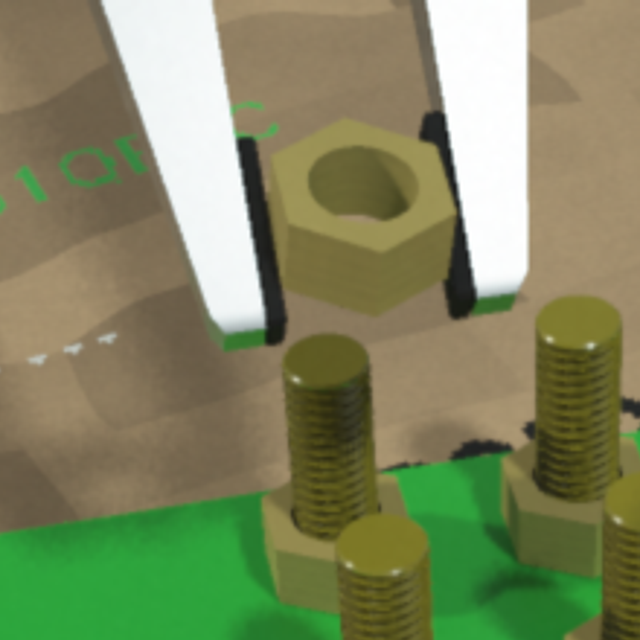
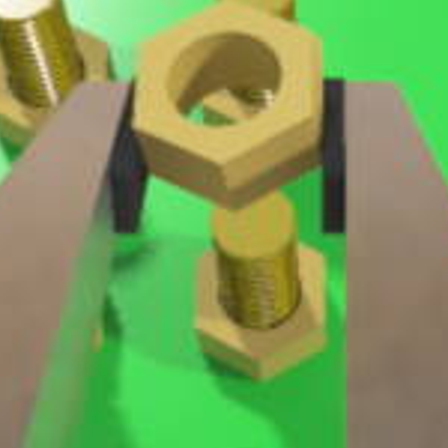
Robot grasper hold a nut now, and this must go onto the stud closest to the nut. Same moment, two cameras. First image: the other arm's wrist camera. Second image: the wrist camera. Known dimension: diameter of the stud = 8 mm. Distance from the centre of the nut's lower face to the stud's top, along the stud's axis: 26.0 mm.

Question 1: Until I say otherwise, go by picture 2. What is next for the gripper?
Swing the nut's upper end 4.9° right and 8.3° closer to the camera, pivoting on its leading end. Move the nut 4 mm farther from the camera. Then push it straight on.
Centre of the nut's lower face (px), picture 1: (356, 252)
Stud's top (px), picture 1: (382, 542)
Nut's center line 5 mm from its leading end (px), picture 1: (361, 202)
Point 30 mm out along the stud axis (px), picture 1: (366, 239)
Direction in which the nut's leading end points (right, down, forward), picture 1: [-0.11, 0.54, 0.83]
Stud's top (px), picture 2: (252, 219)
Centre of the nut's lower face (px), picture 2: (238, 131)
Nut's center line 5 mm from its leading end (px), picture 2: (227, 92)
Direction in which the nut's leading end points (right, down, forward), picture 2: [0.12, 0.55, 0.83]
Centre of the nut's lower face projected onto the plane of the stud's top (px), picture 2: (253, 261)
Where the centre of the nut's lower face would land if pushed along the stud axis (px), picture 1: (370, 511)
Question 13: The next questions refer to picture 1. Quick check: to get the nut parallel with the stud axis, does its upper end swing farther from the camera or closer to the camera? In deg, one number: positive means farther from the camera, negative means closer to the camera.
6.7
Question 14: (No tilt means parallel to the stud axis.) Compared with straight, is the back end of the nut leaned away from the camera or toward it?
Toward the camera
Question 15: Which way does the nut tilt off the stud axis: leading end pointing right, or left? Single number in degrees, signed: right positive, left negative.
-6.9
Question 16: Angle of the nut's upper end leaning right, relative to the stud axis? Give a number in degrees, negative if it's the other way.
6.9
